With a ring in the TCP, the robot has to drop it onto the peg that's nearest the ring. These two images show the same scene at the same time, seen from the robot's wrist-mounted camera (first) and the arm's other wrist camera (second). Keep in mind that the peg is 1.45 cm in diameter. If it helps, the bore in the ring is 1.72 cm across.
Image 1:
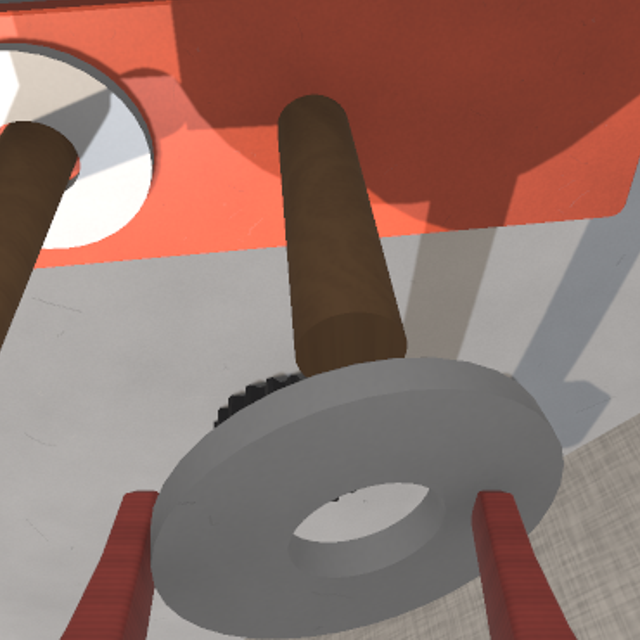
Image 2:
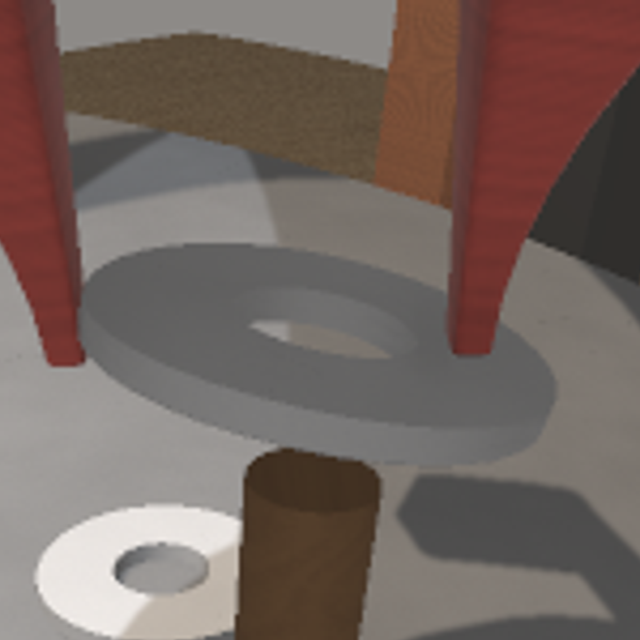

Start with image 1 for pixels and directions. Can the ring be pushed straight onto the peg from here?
Not yet. Tilt the ring's rear end 8 degrees left, pivoting on its leading end. Move the ring 2.0 mm right and 4.1 mm closer to the camera. Then guide it straight on.
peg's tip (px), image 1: [351, 352]
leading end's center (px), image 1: [357, 497]
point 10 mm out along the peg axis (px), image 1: [362, 419]
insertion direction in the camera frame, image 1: [-0.09, -0.59, 0.80]
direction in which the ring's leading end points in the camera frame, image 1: [-0.22, -0.55, 0.80]
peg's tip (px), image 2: [313, 478]
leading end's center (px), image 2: [316, 356]
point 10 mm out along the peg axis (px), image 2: [322, 398]
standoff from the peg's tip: 16.9 mm
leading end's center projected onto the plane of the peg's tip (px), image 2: [301, 498]
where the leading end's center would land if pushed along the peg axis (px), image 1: [339, 375]
